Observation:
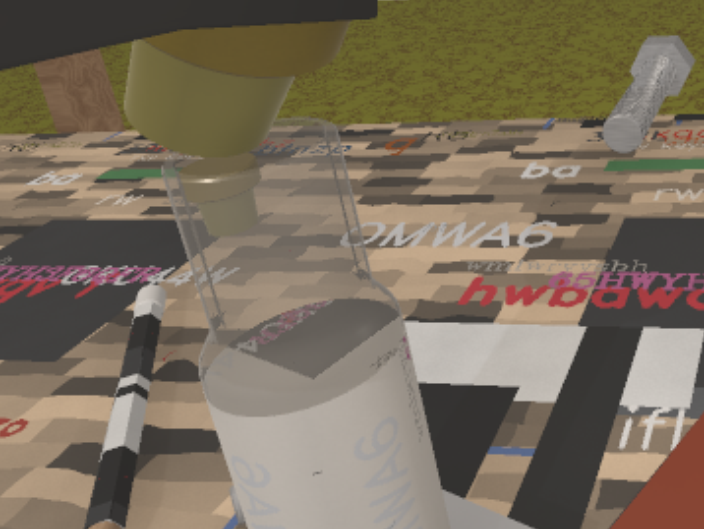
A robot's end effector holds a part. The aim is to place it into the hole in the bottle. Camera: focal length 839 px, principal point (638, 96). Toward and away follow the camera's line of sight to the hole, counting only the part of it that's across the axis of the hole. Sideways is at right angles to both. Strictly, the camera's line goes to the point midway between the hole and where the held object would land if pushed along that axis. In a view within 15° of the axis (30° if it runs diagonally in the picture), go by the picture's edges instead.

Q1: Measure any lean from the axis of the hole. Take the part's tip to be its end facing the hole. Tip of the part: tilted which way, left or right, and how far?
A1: 24° to the left
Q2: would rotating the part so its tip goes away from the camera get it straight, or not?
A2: no
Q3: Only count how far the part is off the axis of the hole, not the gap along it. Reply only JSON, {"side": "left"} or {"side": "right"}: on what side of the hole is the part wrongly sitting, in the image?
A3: {"side": "left"}
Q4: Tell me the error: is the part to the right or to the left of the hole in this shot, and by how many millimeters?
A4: To the left, 6.1 millimeters
